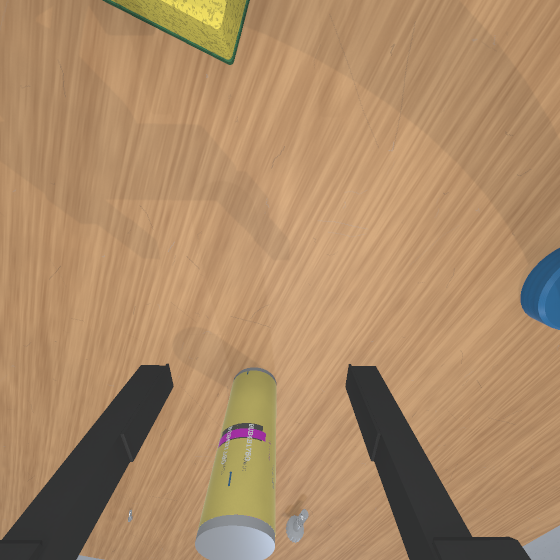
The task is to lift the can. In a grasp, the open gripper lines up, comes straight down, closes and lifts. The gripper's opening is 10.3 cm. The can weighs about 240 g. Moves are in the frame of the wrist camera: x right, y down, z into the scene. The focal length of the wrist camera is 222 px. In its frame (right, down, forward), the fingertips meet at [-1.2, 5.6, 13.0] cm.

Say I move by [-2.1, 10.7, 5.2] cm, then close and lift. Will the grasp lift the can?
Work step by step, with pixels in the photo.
Open fingertips: [176, 478] and [302, 478]
Their height above the table: 9.6 cm
Way in: clear.
The fingers overlap it by 3.8 cm from their tips.
Width at the pads: 5.3 cm
Once gripped, the pads press on it head-on.
Weight: about 240 g
Center of mass: [247, 441], 0.1 cm horizontally from the middle of where it's gripped
The pads can hold that.
Answer: Yes

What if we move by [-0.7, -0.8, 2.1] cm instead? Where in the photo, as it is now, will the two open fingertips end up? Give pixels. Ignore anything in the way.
[176, 350] and [327, 350]

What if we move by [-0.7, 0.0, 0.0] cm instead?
[159, 374] and [334, 375]
